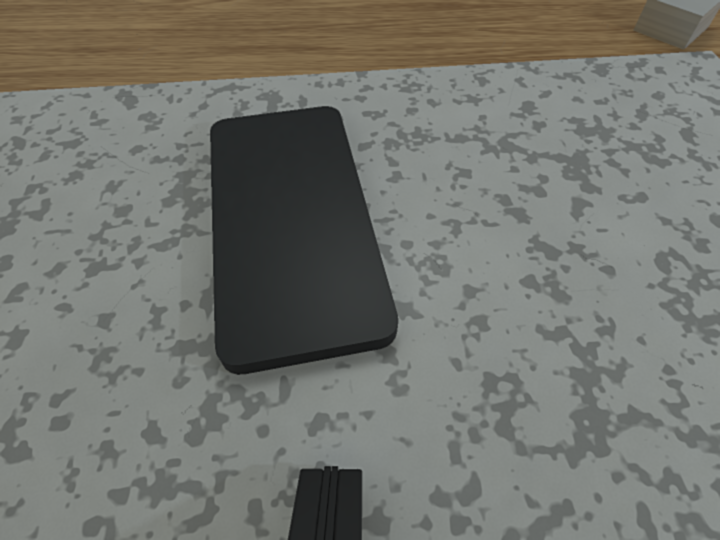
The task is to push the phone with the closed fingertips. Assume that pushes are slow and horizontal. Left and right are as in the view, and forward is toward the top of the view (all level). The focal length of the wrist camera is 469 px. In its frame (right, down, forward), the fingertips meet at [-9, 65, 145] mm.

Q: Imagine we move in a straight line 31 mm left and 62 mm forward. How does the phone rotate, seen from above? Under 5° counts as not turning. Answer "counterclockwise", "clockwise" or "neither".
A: clockwise

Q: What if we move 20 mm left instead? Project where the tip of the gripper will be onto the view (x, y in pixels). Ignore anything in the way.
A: [268, 479]
